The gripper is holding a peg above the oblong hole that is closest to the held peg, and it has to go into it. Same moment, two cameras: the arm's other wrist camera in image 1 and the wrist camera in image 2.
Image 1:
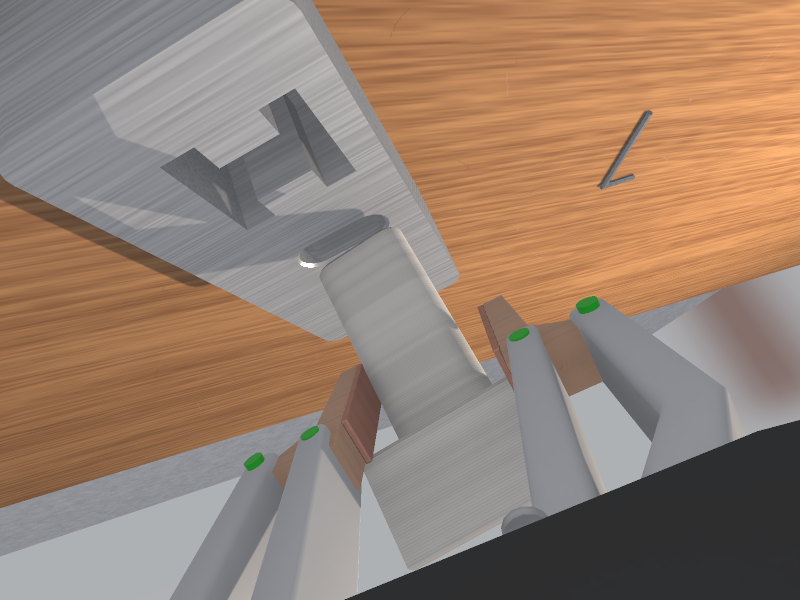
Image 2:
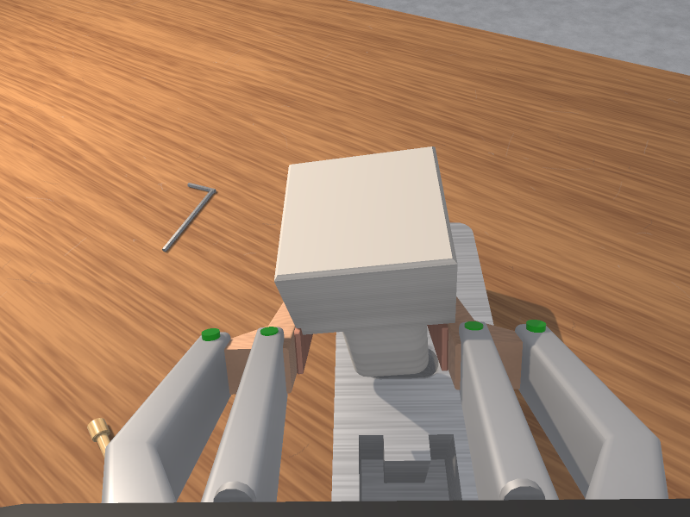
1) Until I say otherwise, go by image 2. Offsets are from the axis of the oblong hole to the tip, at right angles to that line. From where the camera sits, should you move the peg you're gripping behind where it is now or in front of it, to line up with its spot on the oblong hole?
Behind
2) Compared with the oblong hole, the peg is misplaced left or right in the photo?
Left
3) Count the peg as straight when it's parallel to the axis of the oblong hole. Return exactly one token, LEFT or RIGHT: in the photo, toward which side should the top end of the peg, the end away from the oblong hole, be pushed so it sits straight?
RIGHT
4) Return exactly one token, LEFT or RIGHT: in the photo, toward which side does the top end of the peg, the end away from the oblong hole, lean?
LEFT
